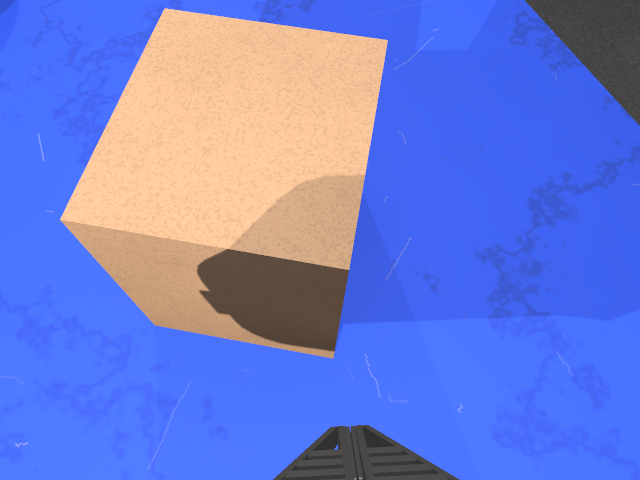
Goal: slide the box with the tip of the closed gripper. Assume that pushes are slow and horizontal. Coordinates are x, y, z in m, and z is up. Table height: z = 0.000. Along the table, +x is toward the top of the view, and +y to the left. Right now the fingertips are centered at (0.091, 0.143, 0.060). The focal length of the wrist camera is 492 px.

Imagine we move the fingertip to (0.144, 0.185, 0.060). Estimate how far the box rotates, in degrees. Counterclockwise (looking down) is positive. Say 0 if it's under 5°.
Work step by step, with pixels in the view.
The push goes from (349, 434) to (195, 233).
In the view, it goes mostly up.
The center of mass is at (257, 200). Projected to the push's height, it's at (250, 165).
The push's line passes left of the center of mass.
Pushing up, left of the center of mass, turns it clockwise.
Answer: -16

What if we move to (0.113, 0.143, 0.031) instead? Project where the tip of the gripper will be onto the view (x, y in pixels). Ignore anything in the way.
(340, 367)

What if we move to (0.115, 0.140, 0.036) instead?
(353, 359)

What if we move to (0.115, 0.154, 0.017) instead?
(305, 372)

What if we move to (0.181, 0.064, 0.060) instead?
(589, 134)

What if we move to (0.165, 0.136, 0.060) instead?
(367, 173)

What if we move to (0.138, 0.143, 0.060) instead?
(345, 254)

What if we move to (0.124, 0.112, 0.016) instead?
(426, 348)

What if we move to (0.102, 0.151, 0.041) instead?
(316, 402)
